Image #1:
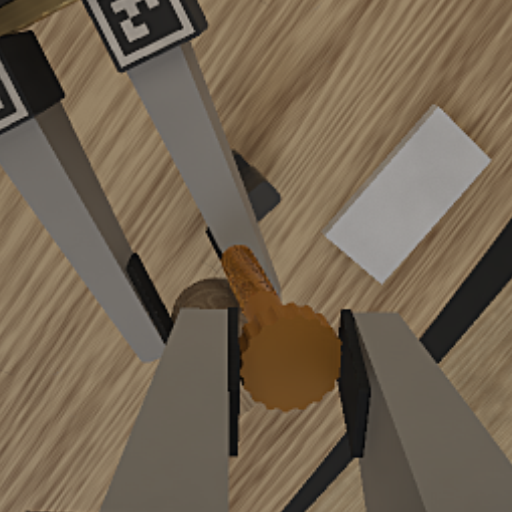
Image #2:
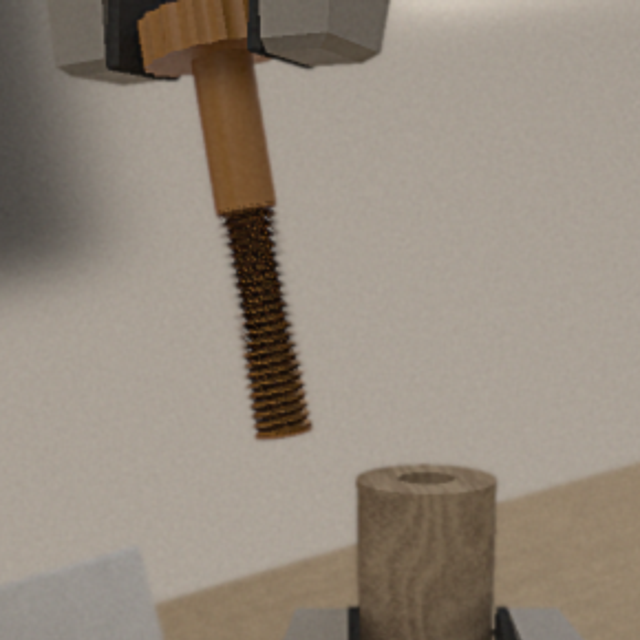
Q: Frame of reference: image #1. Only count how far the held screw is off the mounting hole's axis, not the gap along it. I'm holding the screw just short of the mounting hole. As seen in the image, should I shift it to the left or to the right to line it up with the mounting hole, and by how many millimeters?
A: To the left, 5 mm

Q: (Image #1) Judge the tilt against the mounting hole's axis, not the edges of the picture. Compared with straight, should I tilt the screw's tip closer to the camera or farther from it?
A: Closer to the camera.

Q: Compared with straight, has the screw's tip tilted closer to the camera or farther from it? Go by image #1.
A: Farther from the camera.

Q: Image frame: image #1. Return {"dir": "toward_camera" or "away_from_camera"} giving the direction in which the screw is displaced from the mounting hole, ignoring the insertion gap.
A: {"dir": "toward_camera"}

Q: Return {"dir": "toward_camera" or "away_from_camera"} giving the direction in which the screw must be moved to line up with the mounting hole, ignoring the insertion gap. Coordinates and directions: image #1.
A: {"dir": "away_from_camera"}

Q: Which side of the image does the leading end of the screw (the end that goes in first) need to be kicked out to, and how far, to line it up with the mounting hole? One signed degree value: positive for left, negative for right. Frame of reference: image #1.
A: -7.7°
